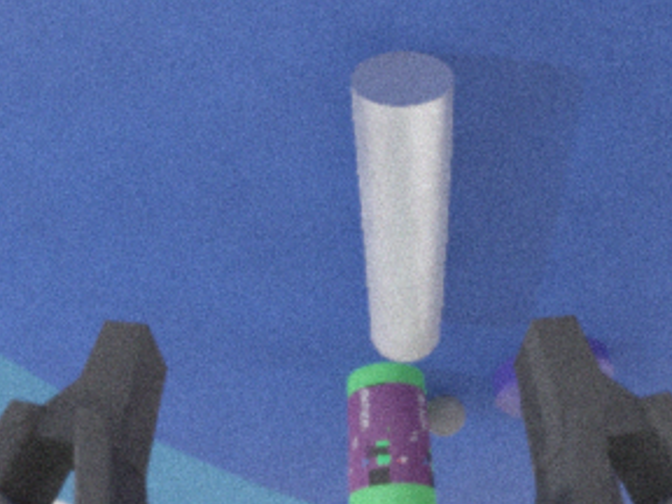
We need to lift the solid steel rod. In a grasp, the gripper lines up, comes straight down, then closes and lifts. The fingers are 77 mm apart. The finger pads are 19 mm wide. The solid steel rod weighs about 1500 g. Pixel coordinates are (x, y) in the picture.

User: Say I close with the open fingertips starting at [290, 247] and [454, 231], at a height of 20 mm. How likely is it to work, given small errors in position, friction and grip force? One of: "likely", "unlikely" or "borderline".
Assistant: borderline
